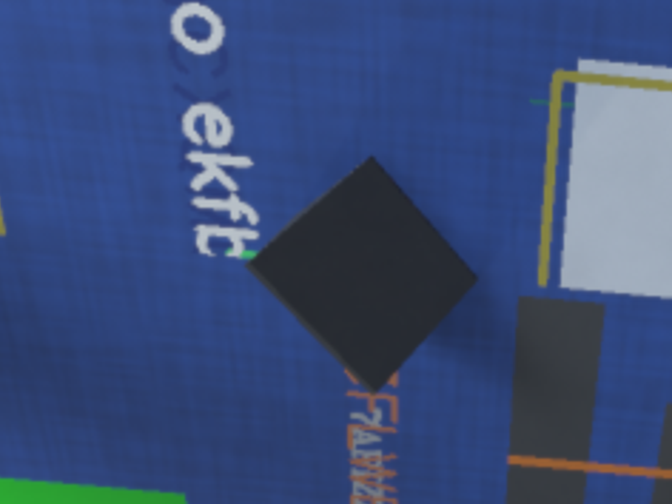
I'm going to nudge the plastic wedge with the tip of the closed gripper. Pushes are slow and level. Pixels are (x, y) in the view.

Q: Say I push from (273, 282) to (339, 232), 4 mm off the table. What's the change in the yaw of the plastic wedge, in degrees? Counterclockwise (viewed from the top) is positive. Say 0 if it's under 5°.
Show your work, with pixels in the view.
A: In the view, it goes mostly right.
The center of mass is at (366, 272). Projected to the push's height, it's at (375, 258).
The push's line passes above the center of mass.
Pushing right, above the center of mass, turns it clockwise.
Answer: -38
